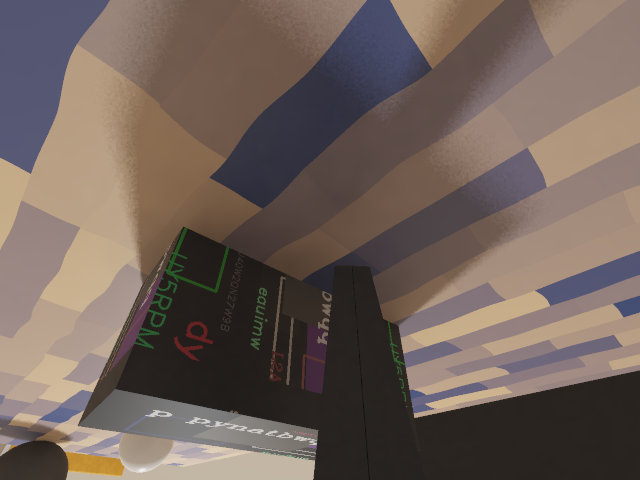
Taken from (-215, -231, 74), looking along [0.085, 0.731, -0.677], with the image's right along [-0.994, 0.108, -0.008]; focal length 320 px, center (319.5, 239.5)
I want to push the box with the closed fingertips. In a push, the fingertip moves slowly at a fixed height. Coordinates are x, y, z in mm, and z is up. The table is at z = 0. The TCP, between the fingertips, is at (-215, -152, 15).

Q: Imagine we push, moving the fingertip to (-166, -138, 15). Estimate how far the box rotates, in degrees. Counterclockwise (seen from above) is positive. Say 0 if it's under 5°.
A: 21
